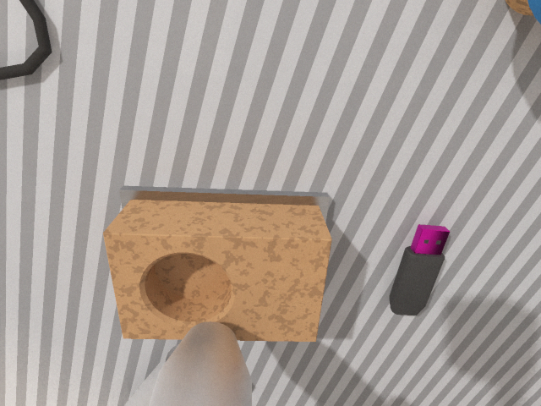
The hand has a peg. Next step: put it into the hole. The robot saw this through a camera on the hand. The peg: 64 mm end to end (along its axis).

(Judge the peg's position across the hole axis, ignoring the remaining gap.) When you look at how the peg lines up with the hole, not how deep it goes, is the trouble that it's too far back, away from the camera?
Yes
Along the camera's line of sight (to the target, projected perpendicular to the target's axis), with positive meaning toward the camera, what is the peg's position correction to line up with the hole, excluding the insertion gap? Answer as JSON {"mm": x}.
{"mm": 16}
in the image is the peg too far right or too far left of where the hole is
too far right
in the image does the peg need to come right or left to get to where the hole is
left
